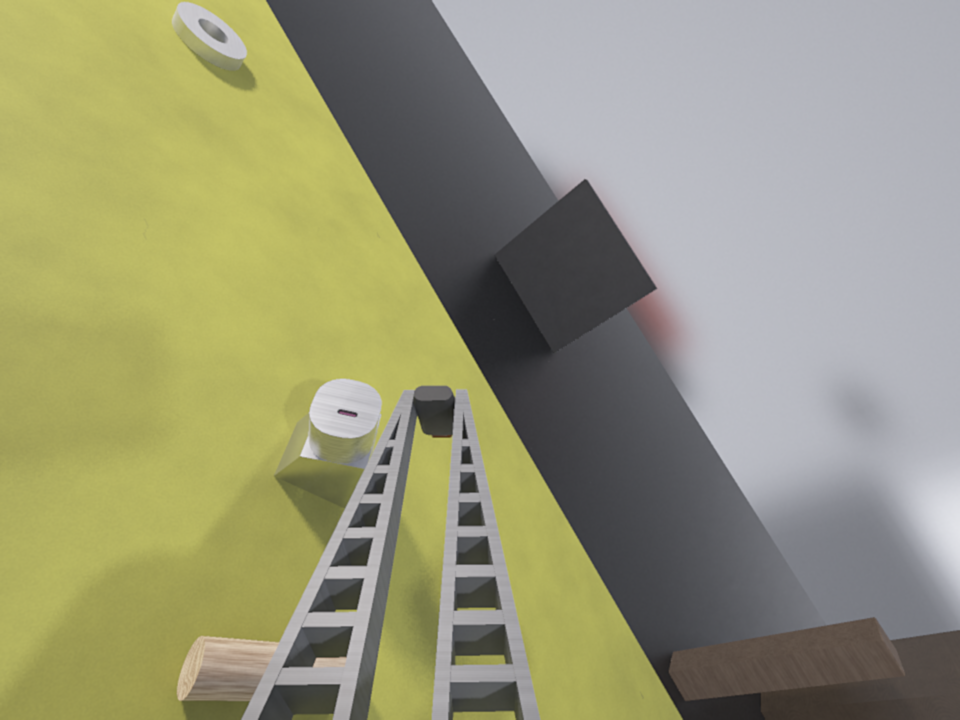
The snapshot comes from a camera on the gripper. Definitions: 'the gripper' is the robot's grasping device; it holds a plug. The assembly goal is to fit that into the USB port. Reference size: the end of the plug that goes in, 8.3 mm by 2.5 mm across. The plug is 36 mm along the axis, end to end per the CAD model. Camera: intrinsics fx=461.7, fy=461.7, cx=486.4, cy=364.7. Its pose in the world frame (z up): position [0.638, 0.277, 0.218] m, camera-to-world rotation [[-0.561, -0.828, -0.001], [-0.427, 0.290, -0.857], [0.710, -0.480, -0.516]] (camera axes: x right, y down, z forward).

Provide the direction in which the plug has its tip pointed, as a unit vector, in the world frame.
[-0.43, -0.58, -0.69]

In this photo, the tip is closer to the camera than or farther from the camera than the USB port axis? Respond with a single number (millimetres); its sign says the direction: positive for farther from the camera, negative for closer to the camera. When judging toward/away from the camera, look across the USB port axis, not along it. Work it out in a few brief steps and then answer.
Tip at [441, 435], USB port at [347, 413]
Gap along the axis ≈ 15.6 mm
Pushed straight in, it lands at [433, 456]
Its miss has a component of 24.6 px closer to the camera
Scale that way ≈ 1.98 px/mm
Offset = 24.6 / 1.98 = 12.4 mm
Answer: -12.4

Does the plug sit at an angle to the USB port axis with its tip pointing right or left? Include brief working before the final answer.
Tip at [441, 435]
30 mm back along its center line: [434, 400]
If it were straight, that would be at [460, 386]
The difference has a component of 23.1 px left
At about 2.91 px/mm, that's 23.1 / 2.91 = 7.9 mm
Its back end leans asin(7.9 / 30) = 15° that way, so its tip points right
Answer: right

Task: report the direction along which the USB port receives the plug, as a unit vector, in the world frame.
[-0.40, -0.26, -0.88]

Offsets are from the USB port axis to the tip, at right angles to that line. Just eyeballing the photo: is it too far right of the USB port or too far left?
It's too far right.

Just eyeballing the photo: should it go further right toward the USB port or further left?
It should go further left.

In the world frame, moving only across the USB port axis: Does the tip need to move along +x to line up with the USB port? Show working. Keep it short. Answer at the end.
Move right ≈ -38.9 mm, along [-0.73, -0.48, 0.48]
Move farther from the camera ≈ 12.4 mm, along [0.55, -0.84, 0.00]
x: -38.9 × -0.73 + 12.4 × 0.55 = 35.2 mm
Answer: yes

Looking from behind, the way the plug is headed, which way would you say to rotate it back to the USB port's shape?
Clockwise.

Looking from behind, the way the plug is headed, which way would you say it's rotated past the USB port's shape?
Counterclockwise.

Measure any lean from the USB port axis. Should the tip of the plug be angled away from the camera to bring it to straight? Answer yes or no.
no

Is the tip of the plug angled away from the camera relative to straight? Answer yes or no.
yes
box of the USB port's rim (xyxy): [337, 408, 358, 417]
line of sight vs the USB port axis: 37°
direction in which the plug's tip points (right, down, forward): [0.00, 0.52, 0.85]
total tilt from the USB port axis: 21°
